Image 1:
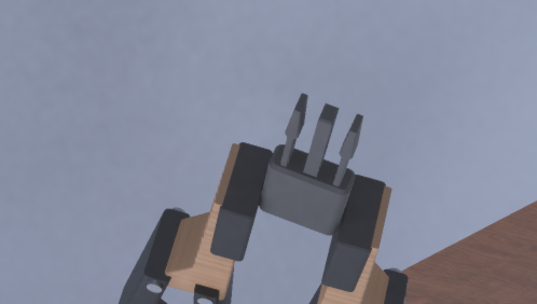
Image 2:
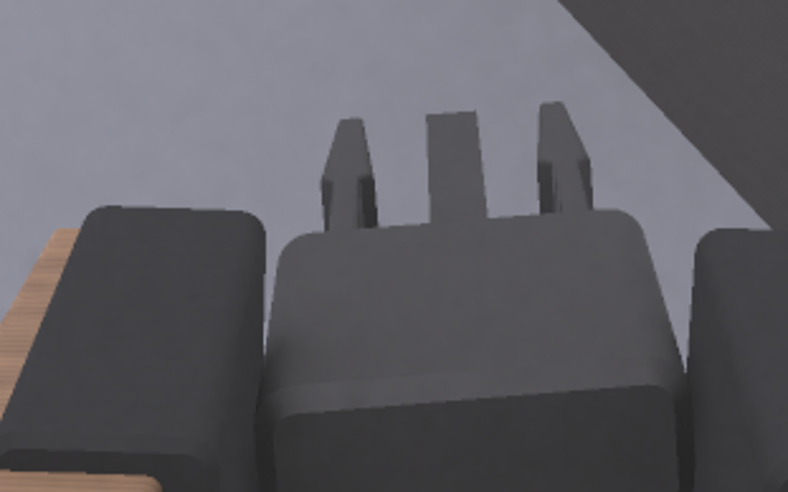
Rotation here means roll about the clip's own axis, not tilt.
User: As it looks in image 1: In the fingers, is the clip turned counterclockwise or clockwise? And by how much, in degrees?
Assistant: Clockwise, 7°
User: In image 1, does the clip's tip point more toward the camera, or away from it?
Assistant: Toward
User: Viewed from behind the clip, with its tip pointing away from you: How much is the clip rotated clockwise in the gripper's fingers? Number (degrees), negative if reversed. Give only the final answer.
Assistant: -7
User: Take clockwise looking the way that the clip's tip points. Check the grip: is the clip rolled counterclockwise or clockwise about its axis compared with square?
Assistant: Counterclockwise
